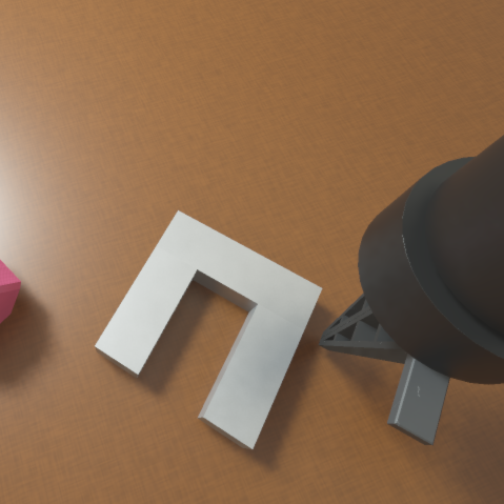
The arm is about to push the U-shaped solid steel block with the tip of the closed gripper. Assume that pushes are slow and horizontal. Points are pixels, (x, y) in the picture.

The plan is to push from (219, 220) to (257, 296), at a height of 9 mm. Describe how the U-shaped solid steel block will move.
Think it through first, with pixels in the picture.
In the picture, it goes mostly down.
The center of mass is at (212, 312).
The push's line passes right of the center of mass.
Pushing down, right of the center of mass, turns it clockwise.
Answer: It slides, and turns clockwise by about 20° (seen from above).
